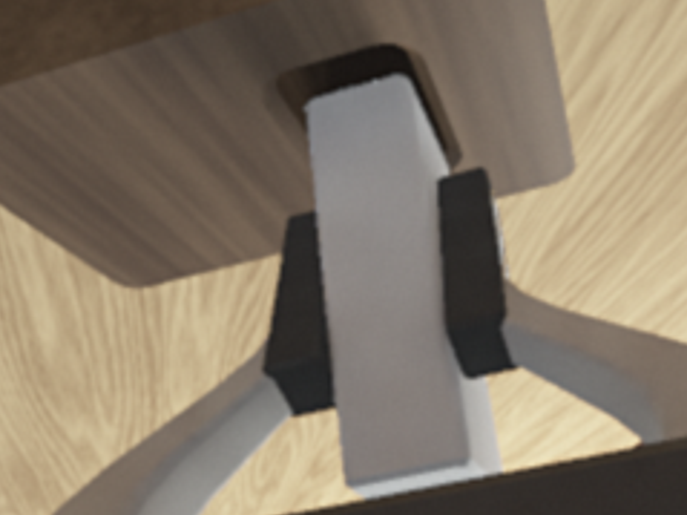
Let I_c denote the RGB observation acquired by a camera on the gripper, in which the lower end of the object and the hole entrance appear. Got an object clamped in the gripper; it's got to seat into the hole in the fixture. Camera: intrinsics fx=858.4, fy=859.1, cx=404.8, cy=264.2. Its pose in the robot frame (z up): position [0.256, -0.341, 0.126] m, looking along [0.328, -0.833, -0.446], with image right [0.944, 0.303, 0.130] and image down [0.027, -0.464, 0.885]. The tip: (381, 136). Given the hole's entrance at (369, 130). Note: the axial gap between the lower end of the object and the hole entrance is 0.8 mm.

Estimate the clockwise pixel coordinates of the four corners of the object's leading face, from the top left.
(309, 99), (401, 73), (443, 167), (365, 188)
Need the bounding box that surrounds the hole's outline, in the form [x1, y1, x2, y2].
[266, 47, 454, 195]
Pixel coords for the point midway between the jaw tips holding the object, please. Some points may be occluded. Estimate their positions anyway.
(393, 216)
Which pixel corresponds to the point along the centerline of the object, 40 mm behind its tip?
(424, 432)
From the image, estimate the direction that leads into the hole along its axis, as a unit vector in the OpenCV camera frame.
[-0.13, -0.89, 0.45]
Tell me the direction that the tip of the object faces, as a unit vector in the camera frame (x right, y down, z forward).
[-0.13, -0.88, 0.45]
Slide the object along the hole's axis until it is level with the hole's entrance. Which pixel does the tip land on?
(380, 131)
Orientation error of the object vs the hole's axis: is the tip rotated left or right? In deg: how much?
0 degrees
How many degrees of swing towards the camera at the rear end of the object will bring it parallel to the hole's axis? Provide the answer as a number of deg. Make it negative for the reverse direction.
0
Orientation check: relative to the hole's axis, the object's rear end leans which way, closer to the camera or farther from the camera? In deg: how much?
0 degrees
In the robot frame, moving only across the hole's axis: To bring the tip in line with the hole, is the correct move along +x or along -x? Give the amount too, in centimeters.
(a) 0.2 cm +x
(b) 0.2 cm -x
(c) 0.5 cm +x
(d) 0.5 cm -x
b
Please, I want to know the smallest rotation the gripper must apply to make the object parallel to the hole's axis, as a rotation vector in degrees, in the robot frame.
[0, 0, 0]
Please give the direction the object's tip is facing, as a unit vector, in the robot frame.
[0.00, 0.00, -1.00]
